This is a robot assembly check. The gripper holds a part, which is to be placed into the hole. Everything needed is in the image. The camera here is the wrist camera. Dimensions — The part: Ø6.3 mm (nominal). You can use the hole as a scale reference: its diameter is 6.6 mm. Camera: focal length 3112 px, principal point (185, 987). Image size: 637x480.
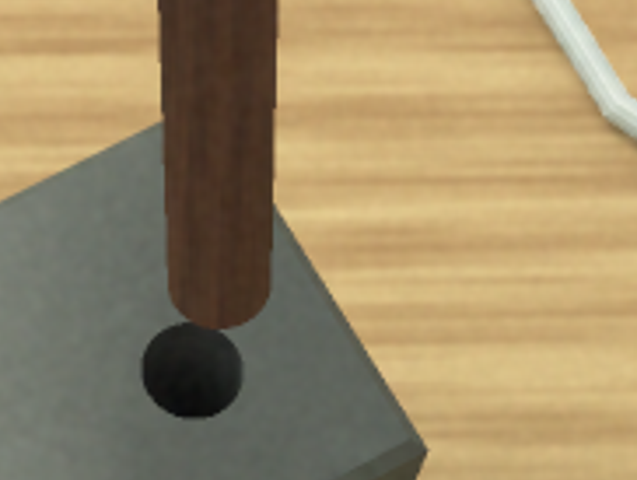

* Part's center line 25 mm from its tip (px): (218, 35)
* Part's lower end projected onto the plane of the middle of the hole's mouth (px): (202, 360)
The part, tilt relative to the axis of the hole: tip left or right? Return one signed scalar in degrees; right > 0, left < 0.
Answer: 7
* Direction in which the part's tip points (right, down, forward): [0.01, 0.32, 0.95]
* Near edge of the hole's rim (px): (181, 417)
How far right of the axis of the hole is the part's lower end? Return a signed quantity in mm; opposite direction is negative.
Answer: 1
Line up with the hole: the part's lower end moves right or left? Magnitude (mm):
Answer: Left, 1 mm
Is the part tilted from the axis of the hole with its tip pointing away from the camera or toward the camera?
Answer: Toward
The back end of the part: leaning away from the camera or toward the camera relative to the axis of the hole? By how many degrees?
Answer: Away, 5°
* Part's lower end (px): (219, 286)
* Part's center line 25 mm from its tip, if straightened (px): (265, 81)
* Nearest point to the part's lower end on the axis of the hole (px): (208, 297)
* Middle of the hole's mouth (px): (192, 370)
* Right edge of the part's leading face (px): (270, 295)
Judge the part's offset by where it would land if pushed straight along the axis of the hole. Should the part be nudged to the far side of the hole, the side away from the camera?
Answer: No
